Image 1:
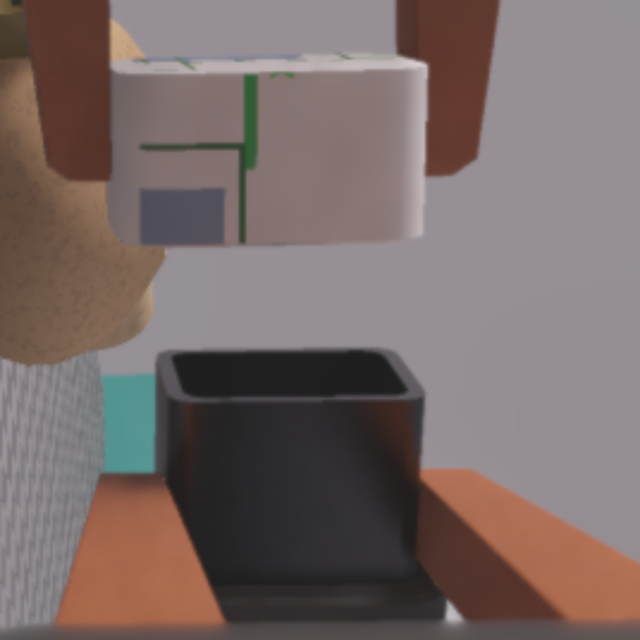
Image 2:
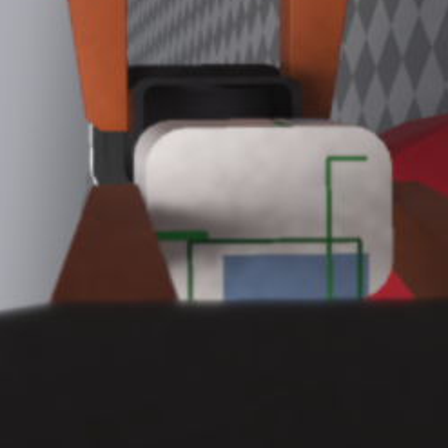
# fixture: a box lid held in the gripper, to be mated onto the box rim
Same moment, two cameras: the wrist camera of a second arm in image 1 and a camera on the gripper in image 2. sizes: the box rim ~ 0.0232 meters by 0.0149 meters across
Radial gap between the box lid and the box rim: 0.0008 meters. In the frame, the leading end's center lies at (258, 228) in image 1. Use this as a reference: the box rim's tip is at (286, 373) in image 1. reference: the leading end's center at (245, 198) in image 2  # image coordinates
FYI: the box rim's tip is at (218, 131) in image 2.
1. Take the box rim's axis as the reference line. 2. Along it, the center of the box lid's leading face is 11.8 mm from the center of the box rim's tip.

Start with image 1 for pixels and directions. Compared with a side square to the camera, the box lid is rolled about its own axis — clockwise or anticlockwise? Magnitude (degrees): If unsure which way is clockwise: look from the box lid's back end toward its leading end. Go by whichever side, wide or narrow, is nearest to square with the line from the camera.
9 deg anticlockwise
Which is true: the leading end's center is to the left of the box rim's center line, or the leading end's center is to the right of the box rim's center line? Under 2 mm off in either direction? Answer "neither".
Left
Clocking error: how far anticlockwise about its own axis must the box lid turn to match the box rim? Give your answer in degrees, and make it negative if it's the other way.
0
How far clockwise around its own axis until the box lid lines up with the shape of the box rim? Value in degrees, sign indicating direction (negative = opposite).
0
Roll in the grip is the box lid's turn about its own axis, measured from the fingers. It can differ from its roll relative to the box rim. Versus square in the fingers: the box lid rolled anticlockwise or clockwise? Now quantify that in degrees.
0 deg
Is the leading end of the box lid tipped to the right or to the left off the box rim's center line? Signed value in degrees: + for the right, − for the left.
+1
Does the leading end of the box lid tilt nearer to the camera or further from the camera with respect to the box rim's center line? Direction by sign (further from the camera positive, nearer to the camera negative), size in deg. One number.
-5
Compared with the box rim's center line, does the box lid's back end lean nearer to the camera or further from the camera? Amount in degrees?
5 deg further
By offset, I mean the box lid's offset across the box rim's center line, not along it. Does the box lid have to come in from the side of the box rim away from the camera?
Yes
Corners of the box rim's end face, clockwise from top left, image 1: (153, 349), (393, 346), (431, 399), (169, 402)
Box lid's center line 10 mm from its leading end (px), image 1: (259, 124)
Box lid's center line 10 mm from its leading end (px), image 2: (259, 207)
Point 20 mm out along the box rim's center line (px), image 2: (241, 129)
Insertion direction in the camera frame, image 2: [0.03, 0.07, 1.00]
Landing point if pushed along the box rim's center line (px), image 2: (231, 195)
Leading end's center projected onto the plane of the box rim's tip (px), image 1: (255, 344)
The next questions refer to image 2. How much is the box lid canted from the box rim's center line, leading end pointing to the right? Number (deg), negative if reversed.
-1
